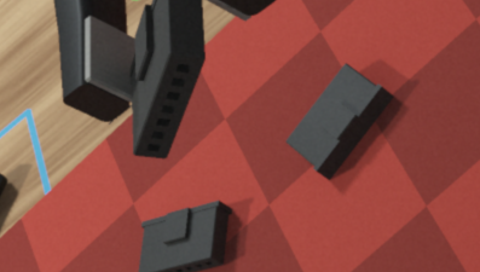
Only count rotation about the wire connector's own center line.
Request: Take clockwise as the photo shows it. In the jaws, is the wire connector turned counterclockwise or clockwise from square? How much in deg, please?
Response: counterclockwise, 27.5°
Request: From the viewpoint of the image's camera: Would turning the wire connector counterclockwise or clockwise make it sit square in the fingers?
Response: clockwise
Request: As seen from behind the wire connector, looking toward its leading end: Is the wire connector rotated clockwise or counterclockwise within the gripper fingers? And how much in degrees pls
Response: clockwise, 27.5°
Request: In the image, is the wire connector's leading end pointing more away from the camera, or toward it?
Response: toward
